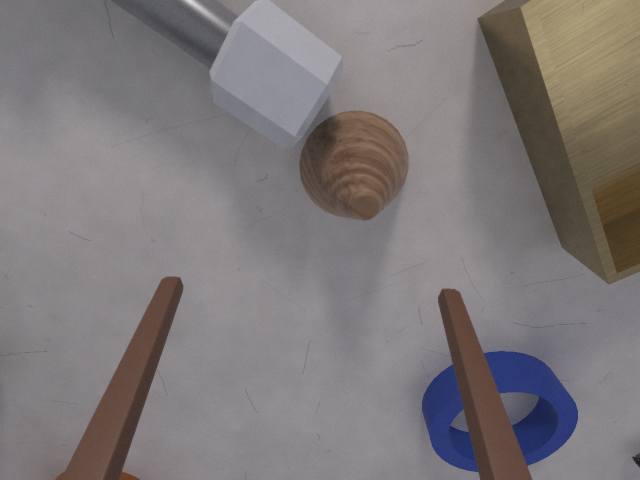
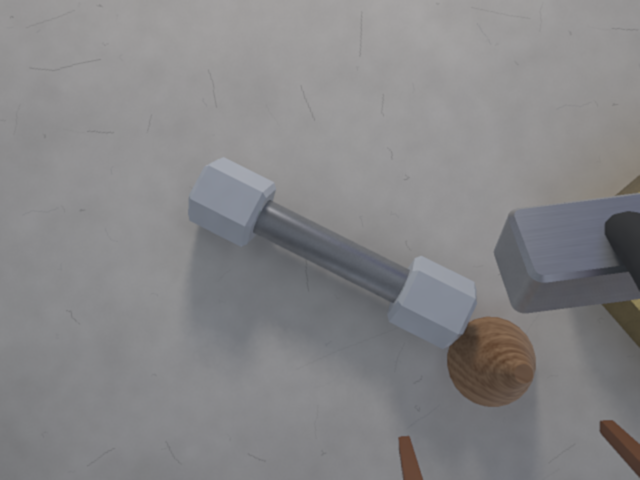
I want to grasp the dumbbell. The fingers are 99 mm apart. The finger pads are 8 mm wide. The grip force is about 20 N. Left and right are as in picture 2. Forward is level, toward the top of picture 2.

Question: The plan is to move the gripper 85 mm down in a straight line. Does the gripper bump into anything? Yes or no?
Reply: Yes
